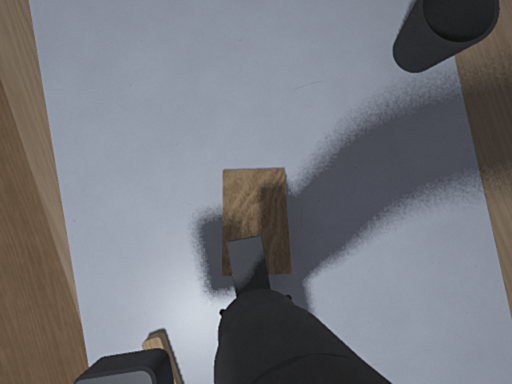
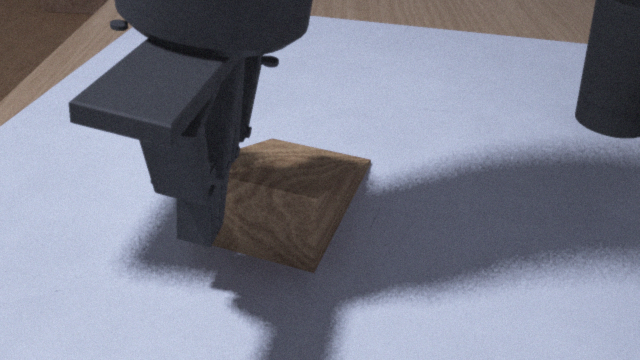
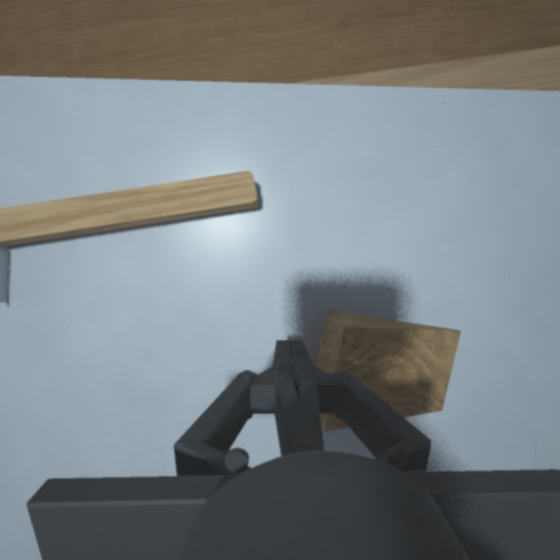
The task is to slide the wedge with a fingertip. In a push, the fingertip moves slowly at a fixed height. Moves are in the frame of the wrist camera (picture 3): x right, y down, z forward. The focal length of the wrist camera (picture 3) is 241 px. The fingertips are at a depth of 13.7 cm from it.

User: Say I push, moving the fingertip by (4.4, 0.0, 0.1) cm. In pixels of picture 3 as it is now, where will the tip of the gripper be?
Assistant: (365, 350)

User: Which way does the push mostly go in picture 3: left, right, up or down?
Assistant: right

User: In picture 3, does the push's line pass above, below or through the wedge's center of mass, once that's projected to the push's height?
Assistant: Above it

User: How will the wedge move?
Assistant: It slides, and turns clockwise by about 10° (seen from above).
